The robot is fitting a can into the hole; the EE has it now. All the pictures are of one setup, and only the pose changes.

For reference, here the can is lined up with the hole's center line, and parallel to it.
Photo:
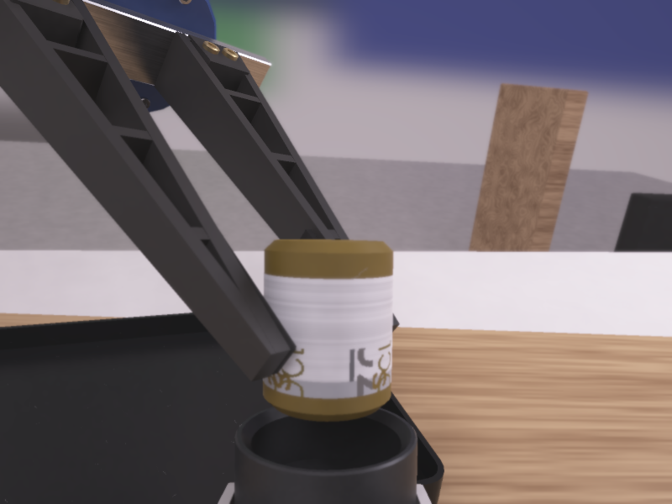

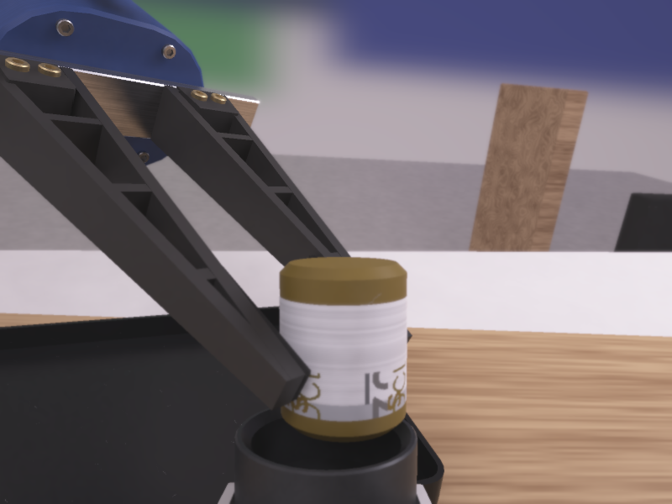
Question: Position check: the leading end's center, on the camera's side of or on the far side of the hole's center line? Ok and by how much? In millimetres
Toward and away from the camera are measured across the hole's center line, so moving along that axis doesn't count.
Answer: far side, 2.4 mm

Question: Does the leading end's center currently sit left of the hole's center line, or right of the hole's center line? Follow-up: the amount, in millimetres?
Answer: right, 3.6 mm
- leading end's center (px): (343, 417)

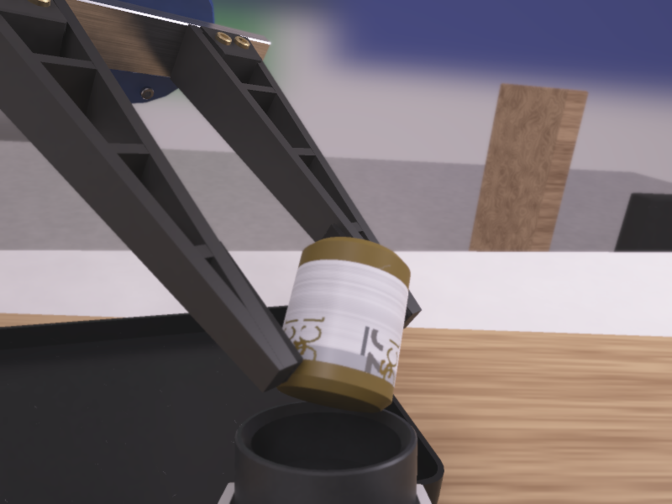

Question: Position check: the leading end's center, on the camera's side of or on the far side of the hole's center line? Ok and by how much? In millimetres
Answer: far side, 2.3 mm

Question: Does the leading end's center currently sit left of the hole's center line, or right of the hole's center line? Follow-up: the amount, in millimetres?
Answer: right, 0.4 mm
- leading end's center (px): (328, 399)

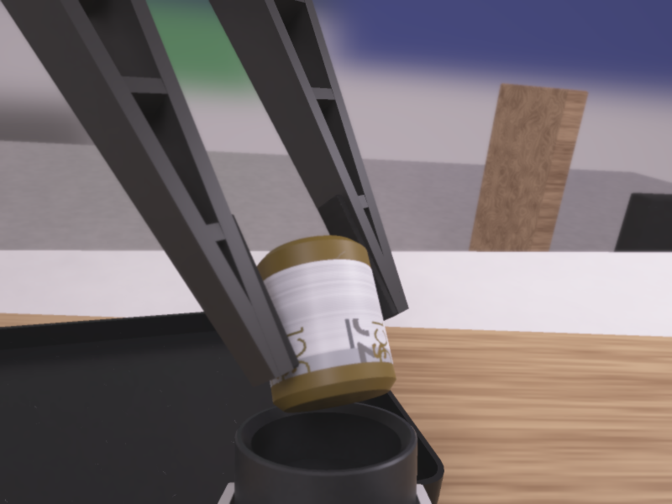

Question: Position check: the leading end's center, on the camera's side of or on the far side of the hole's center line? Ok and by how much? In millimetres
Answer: far side, 0.9 mm

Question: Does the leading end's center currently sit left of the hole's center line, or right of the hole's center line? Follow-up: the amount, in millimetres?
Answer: right, 2.1 mm
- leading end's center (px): (336, 401)

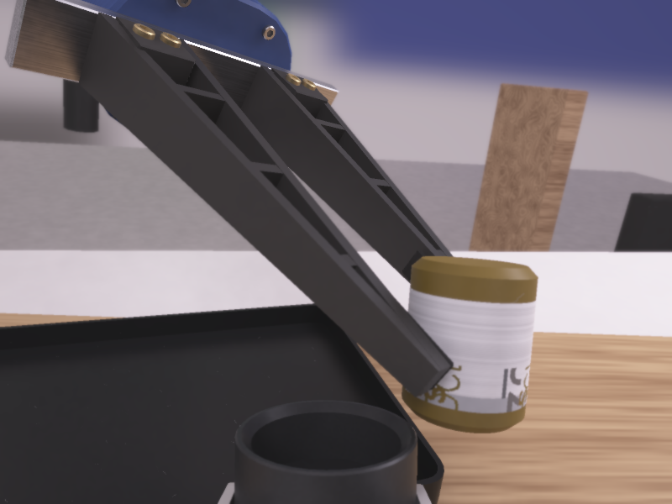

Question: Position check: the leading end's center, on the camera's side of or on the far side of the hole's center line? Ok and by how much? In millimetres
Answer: far side, 10.6 mm

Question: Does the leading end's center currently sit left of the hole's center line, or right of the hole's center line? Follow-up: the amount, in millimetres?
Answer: right, 28.8 mm
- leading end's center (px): (460, 411)

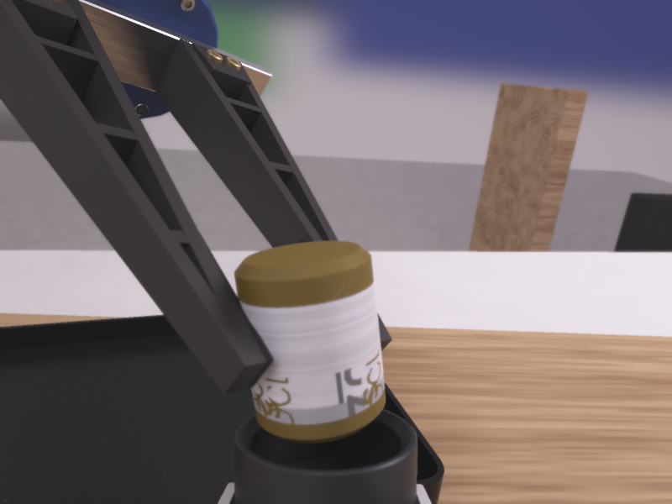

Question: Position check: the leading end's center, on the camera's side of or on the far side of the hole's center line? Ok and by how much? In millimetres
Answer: camera's side, 1.8 mm

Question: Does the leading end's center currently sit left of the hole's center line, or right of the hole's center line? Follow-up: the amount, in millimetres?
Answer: left, 1.0 mm
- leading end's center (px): (322, 411)

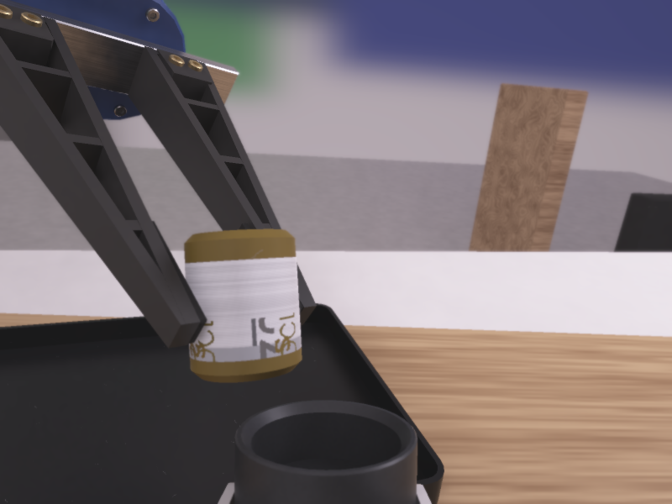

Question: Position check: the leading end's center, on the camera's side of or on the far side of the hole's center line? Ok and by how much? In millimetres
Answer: far side, 18.7 mm

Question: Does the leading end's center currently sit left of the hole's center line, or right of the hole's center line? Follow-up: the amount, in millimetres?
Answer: left, 17.8 mm
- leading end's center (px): (247, 370)

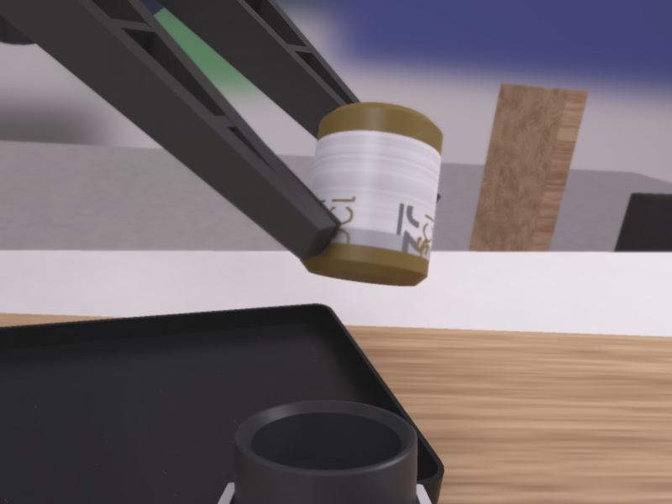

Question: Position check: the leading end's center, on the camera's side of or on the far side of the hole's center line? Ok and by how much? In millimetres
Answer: far side, 0.3 mm

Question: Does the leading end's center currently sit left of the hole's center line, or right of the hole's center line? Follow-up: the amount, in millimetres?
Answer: right, 6.9 mm
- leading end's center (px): (361, 278)
